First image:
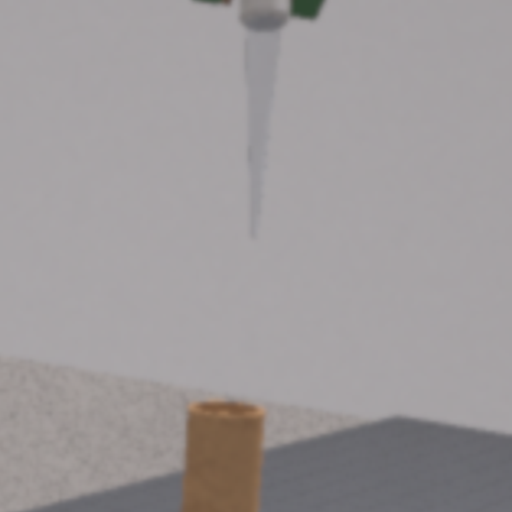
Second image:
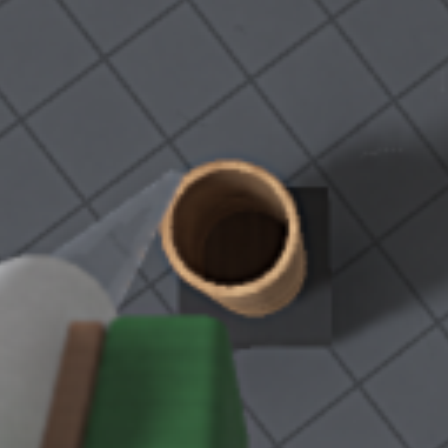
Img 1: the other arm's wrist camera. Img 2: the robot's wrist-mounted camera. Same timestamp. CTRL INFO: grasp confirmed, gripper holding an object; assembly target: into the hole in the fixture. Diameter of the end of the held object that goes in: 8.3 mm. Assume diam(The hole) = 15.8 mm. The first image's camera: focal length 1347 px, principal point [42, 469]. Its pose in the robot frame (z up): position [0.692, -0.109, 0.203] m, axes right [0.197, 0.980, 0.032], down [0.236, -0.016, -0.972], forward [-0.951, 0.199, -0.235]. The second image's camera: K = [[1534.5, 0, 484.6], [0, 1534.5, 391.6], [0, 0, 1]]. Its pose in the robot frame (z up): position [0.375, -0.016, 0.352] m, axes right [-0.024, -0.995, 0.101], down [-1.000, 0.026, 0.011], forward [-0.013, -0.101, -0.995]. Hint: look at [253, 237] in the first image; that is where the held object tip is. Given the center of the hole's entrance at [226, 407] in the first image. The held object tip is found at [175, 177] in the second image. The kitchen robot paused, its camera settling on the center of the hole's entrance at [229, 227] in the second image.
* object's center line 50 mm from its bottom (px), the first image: [263, 30]
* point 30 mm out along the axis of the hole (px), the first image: [234, 280]
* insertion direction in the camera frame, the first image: [-0.03, 0.97, 0.23]
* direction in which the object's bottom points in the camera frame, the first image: [-0.07, 0.99, -0.12]
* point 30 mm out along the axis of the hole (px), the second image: [213, 202]
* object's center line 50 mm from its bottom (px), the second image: [53, 318]
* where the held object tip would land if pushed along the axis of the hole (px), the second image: [205, 216]
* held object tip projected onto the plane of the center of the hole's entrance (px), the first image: [241, 408]
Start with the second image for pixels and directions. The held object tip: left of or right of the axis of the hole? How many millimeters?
left, 3.3 mm
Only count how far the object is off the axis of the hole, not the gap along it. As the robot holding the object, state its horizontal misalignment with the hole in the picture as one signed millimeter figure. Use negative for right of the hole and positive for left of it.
+3.3 mm
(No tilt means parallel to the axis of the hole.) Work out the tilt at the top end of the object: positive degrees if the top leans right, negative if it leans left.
-5°
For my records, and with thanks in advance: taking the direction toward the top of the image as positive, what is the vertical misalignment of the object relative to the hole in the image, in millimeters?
+1.6 mm
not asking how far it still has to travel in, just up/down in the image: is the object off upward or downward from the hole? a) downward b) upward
b
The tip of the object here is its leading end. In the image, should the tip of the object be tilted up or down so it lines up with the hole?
down
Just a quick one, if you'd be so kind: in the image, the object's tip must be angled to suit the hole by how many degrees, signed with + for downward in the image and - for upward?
+20°
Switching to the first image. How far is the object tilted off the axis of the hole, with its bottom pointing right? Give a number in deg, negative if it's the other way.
1
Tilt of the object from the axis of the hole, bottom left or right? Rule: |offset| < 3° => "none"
none
